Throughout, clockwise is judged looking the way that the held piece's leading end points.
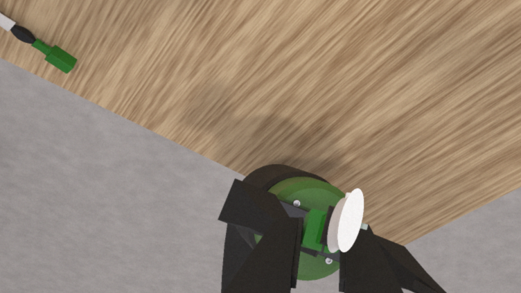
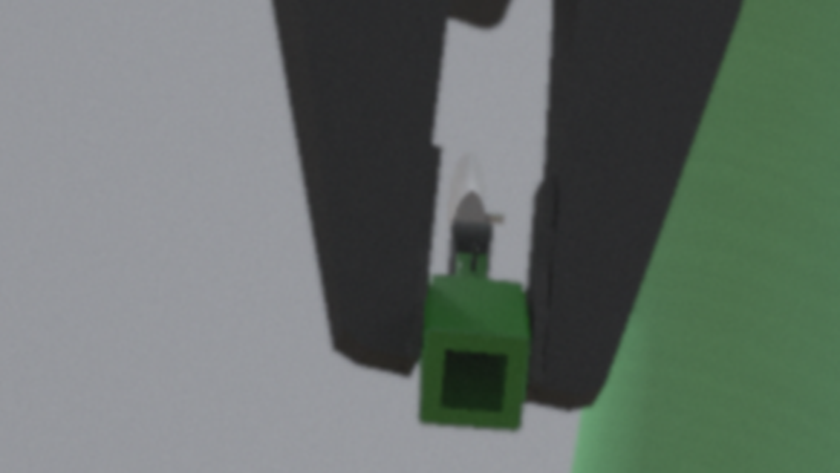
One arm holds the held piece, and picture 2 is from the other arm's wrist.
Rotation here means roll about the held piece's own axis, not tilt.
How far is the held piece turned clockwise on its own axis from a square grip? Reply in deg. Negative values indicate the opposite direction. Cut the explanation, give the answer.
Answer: 10
